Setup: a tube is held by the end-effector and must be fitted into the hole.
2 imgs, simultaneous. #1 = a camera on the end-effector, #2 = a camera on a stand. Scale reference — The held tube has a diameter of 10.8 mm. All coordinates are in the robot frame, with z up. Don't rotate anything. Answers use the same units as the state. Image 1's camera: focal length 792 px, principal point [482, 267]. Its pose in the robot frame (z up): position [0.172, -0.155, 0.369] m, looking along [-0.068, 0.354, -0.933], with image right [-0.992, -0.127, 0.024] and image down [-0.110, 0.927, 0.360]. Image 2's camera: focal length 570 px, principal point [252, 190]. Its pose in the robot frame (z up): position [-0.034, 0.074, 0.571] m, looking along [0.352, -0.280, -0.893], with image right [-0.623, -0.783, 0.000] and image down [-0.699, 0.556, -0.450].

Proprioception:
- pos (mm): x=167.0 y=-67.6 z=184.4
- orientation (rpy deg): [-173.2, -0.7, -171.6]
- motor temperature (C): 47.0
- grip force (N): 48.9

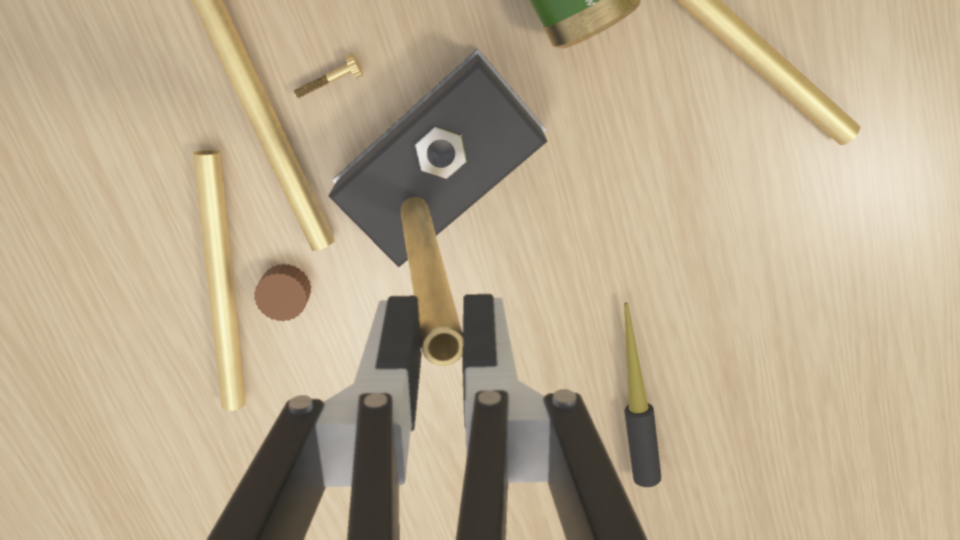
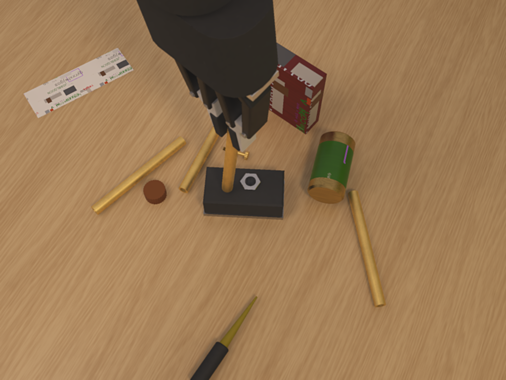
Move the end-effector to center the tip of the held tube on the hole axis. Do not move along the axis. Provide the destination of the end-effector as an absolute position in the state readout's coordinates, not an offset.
x=159.3 y=-90.4 z=184.4

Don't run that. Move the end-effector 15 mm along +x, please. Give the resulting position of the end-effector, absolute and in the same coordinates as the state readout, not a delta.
x=182.0 y=-67.6 z=184.4
